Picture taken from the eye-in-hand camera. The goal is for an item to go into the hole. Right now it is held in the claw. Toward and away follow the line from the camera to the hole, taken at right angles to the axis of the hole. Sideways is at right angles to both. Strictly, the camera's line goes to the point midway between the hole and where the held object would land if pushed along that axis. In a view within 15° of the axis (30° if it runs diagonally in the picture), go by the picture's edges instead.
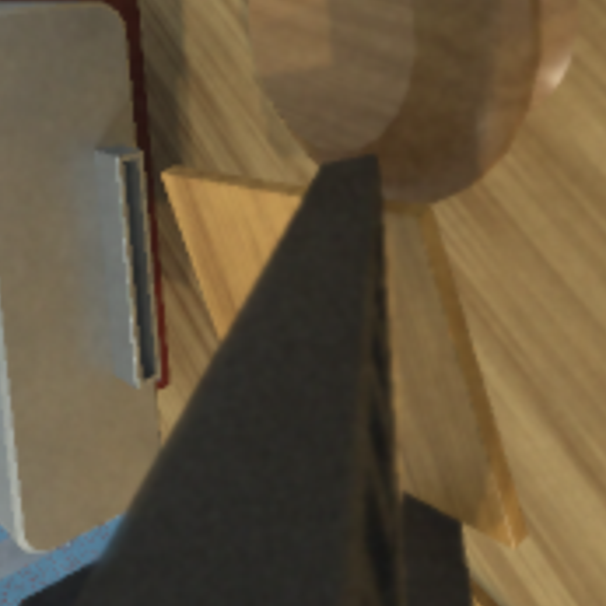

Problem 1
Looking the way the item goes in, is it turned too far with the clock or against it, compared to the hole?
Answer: Against it

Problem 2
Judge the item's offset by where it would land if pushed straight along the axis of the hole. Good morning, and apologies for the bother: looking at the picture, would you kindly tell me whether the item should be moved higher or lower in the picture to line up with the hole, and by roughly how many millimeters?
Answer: Lower, by 2.5 mm

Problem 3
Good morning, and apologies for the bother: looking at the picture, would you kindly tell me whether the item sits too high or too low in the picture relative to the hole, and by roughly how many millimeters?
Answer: Too high, by 2.5 mm

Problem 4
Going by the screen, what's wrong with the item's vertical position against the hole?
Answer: It's high

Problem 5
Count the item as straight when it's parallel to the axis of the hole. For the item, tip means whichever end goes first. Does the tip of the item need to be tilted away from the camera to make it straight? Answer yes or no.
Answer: no

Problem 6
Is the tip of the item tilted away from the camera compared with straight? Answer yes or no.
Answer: yes

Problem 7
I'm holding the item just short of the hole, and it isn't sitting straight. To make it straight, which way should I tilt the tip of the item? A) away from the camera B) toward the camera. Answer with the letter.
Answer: B

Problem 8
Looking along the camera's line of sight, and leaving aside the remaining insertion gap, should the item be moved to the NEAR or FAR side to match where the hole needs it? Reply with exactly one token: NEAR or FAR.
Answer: FAR

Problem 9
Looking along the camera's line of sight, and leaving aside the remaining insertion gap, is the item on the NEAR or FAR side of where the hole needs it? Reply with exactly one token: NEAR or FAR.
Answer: NEAR
